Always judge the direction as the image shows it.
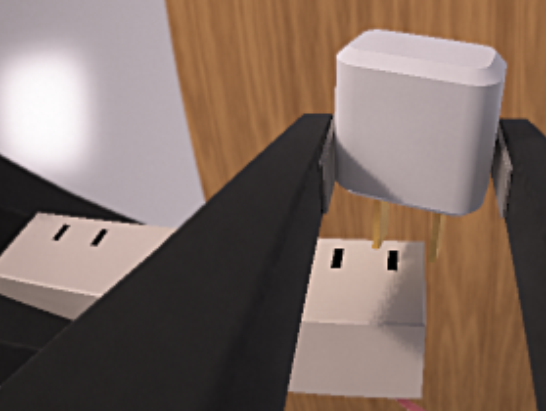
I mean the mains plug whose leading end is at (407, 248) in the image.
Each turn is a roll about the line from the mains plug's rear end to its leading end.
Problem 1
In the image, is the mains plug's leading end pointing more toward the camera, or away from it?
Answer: away
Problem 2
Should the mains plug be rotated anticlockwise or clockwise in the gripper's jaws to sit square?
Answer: anticlockwise
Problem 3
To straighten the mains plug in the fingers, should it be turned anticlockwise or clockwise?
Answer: anticlockwise
